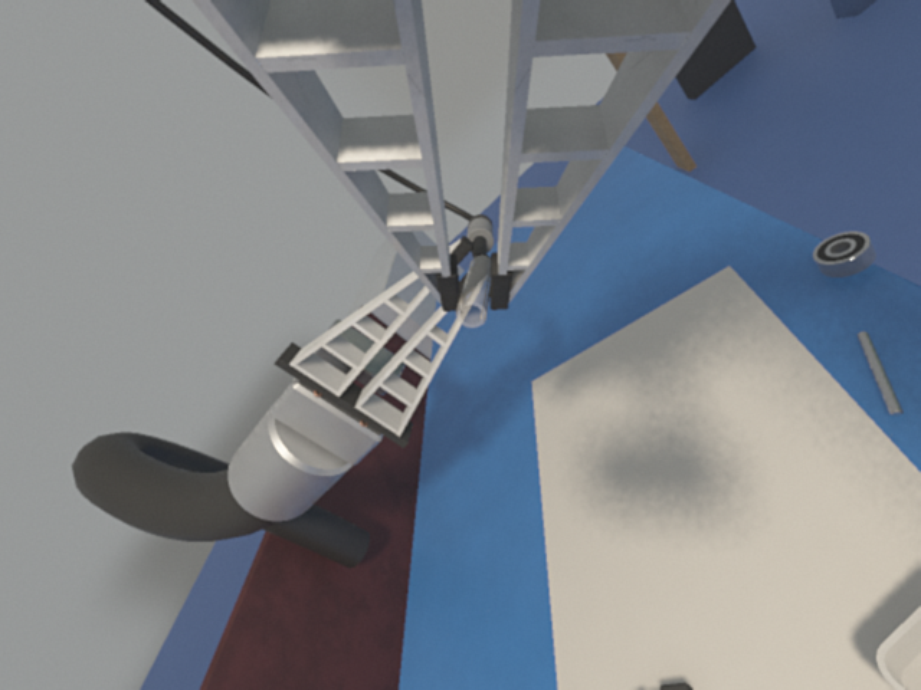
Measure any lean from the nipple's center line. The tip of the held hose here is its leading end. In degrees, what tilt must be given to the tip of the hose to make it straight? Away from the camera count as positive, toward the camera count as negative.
+6°
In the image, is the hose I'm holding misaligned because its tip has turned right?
Yes
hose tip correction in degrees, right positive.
-5
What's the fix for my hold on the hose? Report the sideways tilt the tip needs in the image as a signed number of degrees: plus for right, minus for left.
-5°
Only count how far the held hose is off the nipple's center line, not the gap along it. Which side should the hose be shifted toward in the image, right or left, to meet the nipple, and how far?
Left, 1.4 mm
